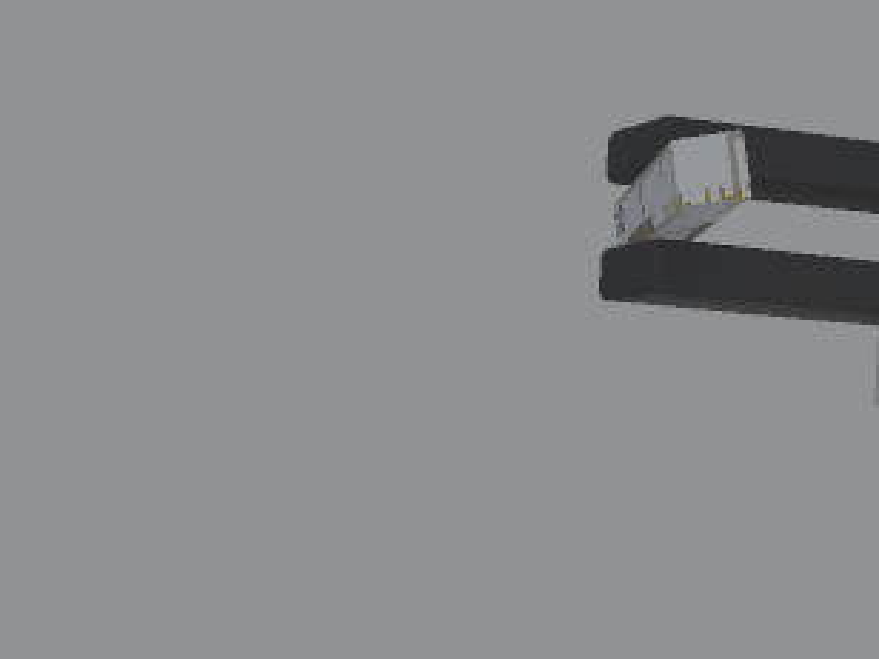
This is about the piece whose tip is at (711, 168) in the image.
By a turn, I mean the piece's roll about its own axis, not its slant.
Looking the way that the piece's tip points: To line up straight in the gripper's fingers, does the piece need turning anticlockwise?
Yes
